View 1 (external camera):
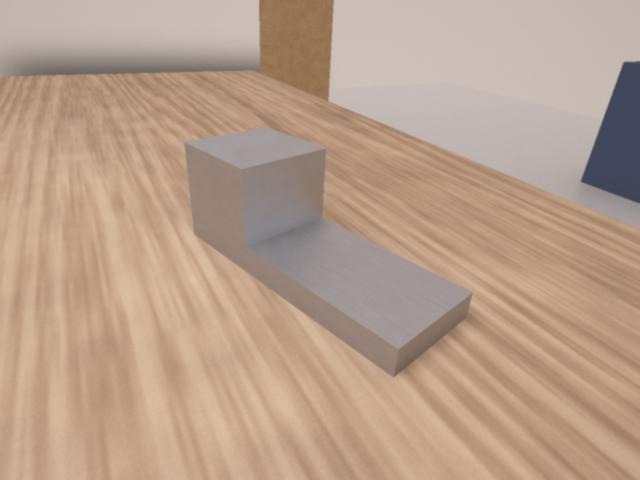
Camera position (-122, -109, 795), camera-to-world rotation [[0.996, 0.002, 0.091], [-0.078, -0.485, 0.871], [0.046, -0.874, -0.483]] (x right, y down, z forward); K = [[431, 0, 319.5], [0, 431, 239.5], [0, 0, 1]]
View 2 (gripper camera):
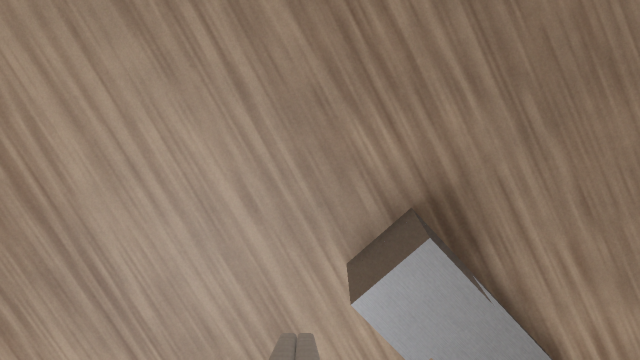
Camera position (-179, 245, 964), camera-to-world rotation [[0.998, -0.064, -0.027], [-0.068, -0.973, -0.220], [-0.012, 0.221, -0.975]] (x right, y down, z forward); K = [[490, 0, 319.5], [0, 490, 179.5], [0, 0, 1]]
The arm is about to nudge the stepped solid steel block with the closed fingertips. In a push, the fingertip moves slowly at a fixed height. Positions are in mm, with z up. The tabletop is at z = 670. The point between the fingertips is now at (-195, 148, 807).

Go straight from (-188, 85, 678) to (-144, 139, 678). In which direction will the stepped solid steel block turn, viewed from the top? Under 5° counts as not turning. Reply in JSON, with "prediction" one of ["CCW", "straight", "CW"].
{"prediction": "CW"}
